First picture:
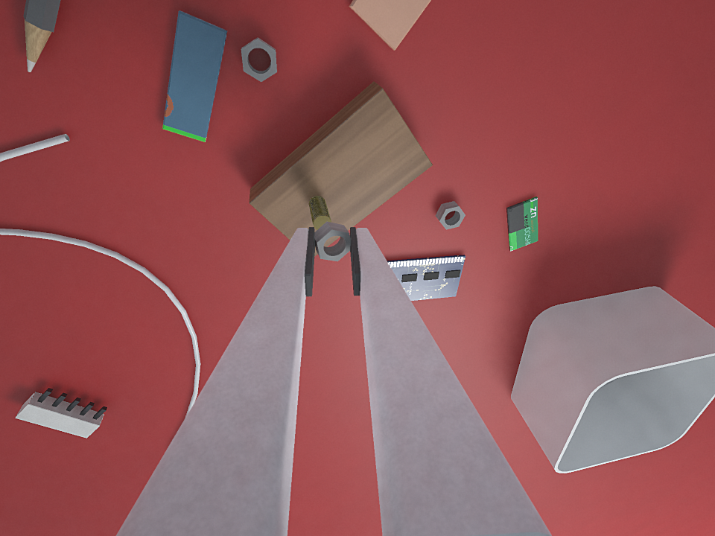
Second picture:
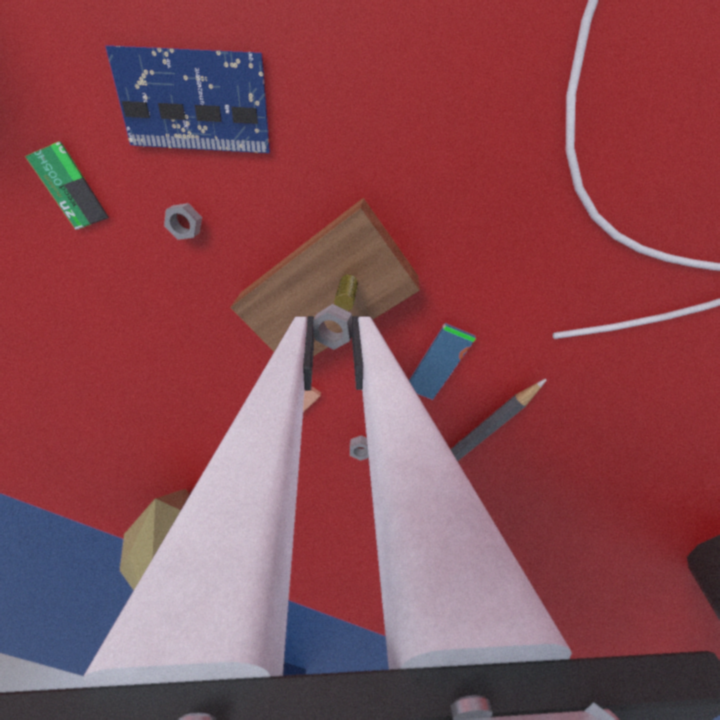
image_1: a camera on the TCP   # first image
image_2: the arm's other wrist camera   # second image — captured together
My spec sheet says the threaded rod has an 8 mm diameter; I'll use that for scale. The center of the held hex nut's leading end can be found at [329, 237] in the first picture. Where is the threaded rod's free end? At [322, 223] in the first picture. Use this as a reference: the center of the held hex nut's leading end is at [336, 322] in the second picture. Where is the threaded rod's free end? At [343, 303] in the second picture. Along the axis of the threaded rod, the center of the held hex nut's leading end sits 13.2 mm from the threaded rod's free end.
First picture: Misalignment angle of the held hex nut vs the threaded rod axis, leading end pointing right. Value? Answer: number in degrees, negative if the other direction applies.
-9
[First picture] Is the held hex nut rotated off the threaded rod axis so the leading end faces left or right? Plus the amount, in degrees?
9° left
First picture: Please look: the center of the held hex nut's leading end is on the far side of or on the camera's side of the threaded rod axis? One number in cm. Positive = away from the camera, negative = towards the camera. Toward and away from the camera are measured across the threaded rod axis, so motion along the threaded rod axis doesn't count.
-0.06
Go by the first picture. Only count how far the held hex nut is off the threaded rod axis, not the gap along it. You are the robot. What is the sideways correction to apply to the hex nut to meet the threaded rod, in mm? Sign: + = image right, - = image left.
-1.5 mm
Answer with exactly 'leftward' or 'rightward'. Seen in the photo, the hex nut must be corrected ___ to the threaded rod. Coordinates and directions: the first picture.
leftward
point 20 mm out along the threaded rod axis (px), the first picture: [328, 248]
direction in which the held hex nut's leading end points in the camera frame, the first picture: [-0.34, -0.55, 0.76]
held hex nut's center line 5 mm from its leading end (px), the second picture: [332, 329]
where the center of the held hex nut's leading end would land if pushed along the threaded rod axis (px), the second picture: [340, 305]
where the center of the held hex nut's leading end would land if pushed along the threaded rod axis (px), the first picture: [325, 221]
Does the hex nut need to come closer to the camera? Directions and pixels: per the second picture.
Yes.
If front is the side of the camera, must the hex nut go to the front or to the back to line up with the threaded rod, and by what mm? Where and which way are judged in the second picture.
To the front, 1.2 mm.
